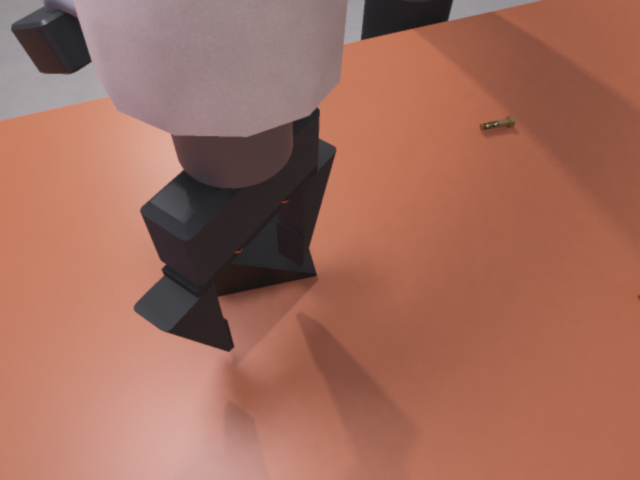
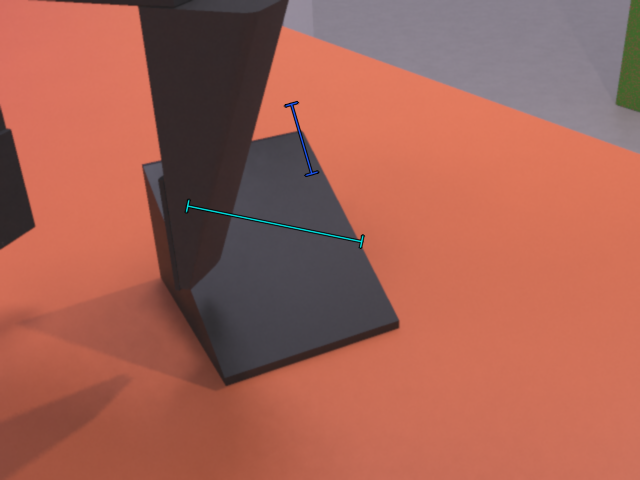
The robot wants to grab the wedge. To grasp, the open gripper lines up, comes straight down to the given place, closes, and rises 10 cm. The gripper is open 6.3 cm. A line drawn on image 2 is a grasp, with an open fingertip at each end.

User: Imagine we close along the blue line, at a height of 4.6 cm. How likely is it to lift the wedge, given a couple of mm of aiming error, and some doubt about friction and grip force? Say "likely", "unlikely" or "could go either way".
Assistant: unlikely
